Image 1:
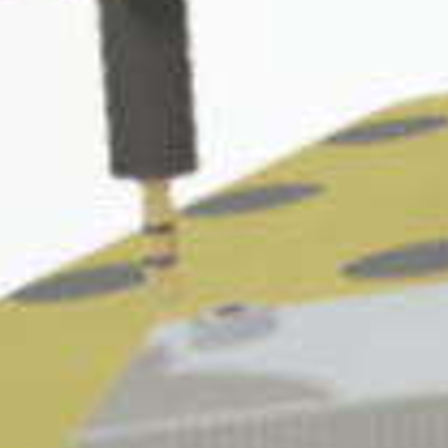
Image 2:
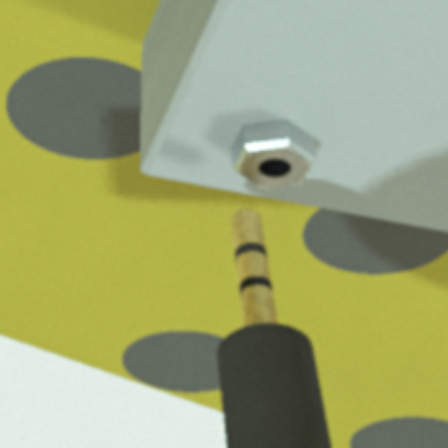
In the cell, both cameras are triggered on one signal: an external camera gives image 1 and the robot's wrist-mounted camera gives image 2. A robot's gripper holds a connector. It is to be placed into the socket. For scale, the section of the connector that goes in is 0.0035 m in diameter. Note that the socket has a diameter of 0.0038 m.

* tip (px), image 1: (163, 300)
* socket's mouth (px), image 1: (230, 309)
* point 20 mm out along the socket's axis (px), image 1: (198, 126)
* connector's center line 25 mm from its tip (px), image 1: (147, 70)
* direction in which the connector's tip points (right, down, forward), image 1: [0.06, 0.97, 0.21]
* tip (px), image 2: (245, 215)
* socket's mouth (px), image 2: (274, 167)
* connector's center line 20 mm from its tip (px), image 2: (275, 423)
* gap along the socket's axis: 2 mm
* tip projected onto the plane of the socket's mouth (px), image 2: (244, 200)
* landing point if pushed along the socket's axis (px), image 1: (166, 316)

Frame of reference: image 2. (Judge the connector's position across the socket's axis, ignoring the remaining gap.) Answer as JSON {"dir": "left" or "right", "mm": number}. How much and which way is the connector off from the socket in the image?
{"dir": "left", "mm": 4}

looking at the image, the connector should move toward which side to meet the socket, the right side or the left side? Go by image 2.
the right side

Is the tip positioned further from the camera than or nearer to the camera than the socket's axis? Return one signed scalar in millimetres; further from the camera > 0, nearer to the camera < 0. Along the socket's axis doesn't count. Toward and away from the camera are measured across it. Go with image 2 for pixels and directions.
6

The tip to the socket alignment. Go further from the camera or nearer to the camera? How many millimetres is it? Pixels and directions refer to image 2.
nearer, 6 mm

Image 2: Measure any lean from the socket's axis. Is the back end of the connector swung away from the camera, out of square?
No

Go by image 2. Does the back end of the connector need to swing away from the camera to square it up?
Yes

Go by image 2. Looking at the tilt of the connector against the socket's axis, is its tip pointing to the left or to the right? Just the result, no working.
left

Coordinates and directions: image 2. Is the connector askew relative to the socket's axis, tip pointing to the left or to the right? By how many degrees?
left, 3.4°

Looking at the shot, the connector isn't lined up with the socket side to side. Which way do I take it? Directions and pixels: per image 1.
Right

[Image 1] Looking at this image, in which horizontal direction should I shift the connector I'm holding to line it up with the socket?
To the right.
